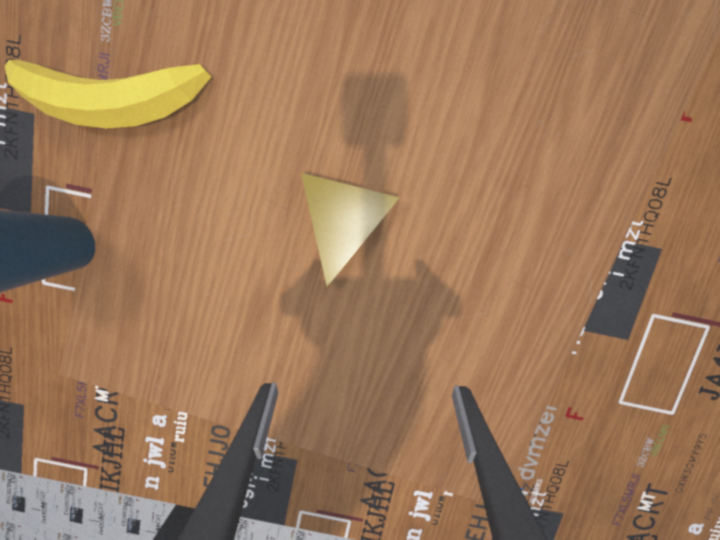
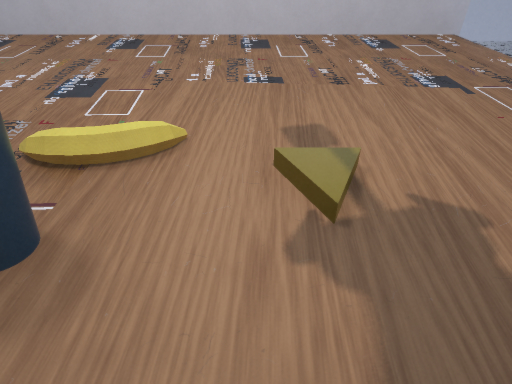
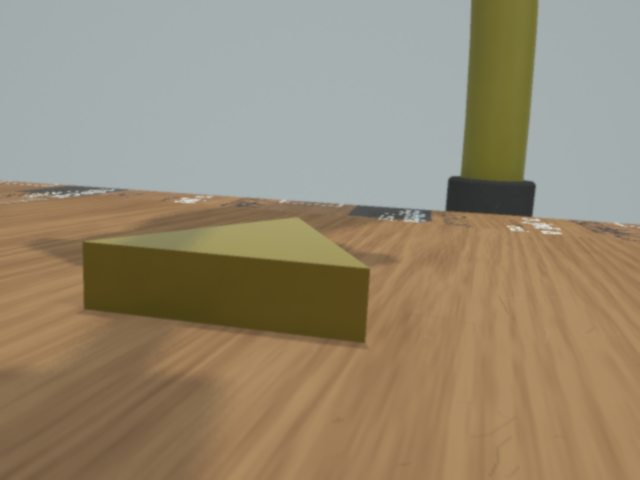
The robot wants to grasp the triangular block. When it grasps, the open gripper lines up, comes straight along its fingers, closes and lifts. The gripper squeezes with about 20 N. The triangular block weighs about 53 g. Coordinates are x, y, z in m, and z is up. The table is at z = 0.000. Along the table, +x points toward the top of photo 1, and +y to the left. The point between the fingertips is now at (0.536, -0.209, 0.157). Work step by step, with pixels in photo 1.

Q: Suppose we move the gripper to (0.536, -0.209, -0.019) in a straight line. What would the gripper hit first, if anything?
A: Path of the gripper's tip: (364, 388) to (365, 287)
Height above the table: 0.157 m to -0.019 m
After 0.156 m, a finger hits the table at (405, 295).
Answer: The table
